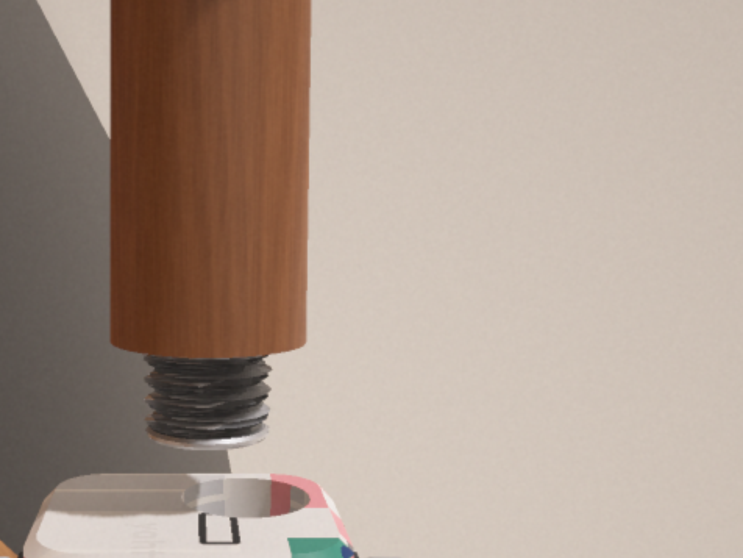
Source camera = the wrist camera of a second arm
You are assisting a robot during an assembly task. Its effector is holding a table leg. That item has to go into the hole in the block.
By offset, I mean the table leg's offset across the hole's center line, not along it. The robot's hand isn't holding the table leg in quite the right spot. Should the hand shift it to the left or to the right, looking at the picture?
It should shift it to the right.

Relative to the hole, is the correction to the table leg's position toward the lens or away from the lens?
Away from the lens

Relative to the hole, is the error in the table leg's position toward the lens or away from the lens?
Toward the lens

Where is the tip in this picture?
(207, 435)

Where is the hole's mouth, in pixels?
(245, 496)

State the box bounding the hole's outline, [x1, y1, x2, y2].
[181, 478, 310, 517]

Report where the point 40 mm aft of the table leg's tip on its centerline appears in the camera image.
(209, 83)

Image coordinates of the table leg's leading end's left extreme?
(150, 434)

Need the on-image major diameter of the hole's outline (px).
129 px

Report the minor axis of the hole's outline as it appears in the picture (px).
40 px

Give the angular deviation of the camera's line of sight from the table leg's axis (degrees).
75.6°

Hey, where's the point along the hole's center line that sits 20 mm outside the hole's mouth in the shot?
(248, 343)

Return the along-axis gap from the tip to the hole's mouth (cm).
0.91 cm

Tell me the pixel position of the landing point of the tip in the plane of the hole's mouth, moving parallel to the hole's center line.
(206, 503)

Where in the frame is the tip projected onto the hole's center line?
(247, 429)
